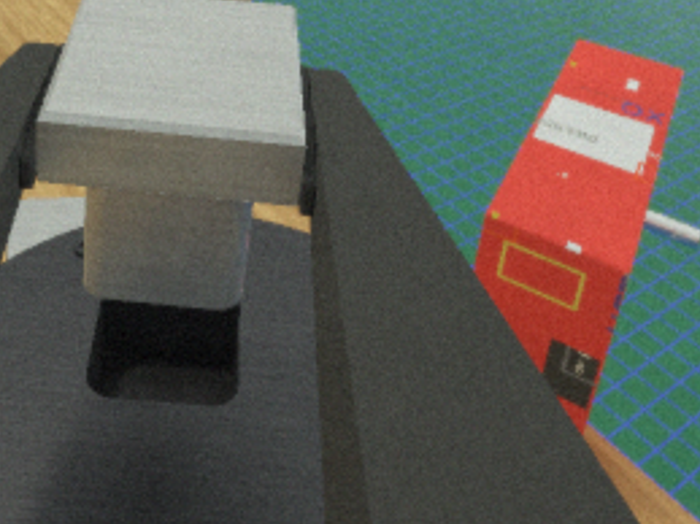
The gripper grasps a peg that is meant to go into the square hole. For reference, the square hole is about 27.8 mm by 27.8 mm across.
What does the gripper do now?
Swing the peg's top 4° further from the camera, pivoting on its lower end. Move the peg 0.7 mm to the right and 6.3 mm further from the camera. Then slide it straight in.

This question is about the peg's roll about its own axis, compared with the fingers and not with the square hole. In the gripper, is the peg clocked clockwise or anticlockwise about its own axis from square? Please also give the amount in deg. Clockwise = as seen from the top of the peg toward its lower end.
0°

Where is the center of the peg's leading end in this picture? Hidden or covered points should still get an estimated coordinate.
(167, 244)

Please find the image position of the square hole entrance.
(166, 338)

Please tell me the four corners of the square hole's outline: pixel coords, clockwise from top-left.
(105, 278), (240, 288), (238, 408), (81, 395)

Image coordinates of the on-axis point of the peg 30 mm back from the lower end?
(178, 102)

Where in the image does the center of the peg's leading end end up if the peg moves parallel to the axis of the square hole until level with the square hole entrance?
(161, 365)

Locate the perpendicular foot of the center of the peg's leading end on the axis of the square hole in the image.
(173, 219)
